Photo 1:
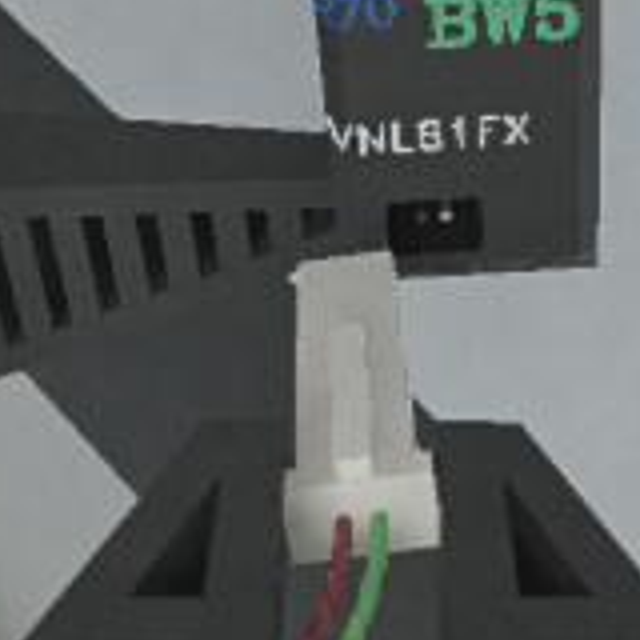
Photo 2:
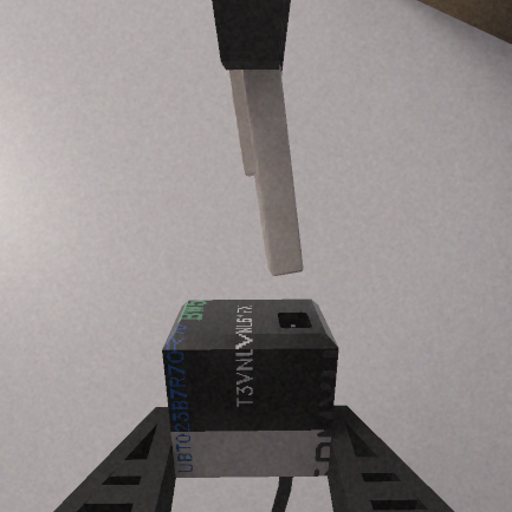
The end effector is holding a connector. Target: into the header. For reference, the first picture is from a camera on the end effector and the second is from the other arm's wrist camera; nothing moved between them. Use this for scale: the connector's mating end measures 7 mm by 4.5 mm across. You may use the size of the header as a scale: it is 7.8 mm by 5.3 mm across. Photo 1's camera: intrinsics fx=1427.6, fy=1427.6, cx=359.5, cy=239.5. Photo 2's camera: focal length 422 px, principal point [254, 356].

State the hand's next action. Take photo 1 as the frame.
Tilt the connector's back end 2° left and 9° away from the camera, pivoting on its tip. Roll it 4° clockwise, as seen from its back end. Shift the connector 6.8 mm right and 2.1 mm away from the camera. Then push it straight in.
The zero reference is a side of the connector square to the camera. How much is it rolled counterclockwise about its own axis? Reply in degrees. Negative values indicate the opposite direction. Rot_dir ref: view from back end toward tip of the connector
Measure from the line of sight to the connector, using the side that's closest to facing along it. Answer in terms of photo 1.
6
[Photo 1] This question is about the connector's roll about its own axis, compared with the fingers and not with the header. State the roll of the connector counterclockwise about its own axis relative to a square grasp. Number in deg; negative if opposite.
8
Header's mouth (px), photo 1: [434, 226]
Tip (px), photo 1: [348, 281]
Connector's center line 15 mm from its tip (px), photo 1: [354, 385]
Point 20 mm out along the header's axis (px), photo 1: [446, 384]
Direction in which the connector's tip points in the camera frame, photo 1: [-0.03, -0.42, 0.91]
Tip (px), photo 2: [284, 269]
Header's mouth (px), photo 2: [294, 319]
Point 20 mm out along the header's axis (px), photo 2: [298, 195]
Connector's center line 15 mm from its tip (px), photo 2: [270, 158]
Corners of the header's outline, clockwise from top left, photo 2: [277, 312], [306, 312], [312, 328], [280, 328]
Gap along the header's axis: 10.3 mm
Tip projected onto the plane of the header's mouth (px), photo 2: [283, 334]
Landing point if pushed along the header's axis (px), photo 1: [350, 207]
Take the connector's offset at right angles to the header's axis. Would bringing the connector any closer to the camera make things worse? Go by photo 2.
Yes
